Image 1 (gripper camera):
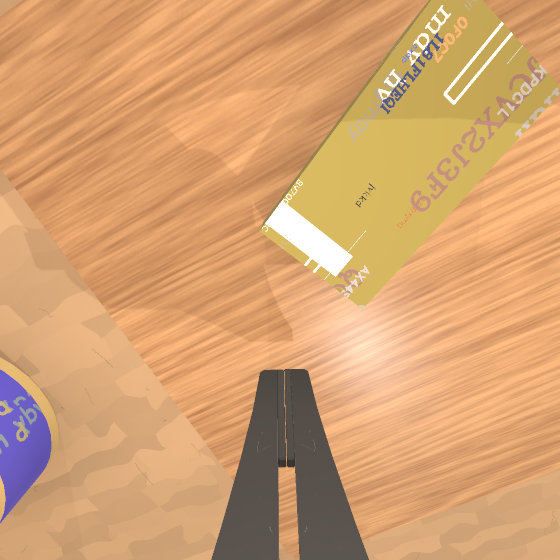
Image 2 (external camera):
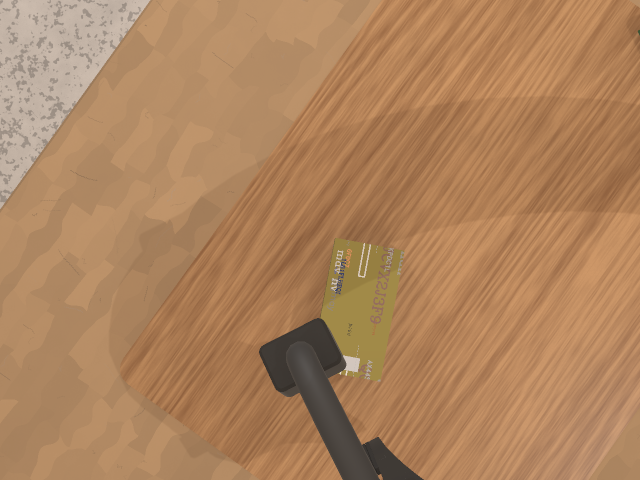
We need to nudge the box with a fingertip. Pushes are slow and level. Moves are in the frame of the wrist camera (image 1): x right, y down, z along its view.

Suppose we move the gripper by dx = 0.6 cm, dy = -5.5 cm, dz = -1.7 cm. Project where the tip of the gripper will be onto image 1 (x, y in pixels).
(303, 225)

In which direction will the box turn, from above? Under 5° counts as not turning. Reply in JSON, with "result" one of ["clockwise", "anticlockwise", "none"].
{"result": "clockwise"}

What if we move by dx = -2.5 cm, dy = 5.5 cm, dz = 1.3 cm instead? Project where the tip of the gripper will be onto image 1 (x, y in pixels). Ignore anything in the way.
(226, 490)

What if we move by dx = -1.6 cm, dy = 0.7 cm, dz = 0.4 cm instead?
(245, 387)
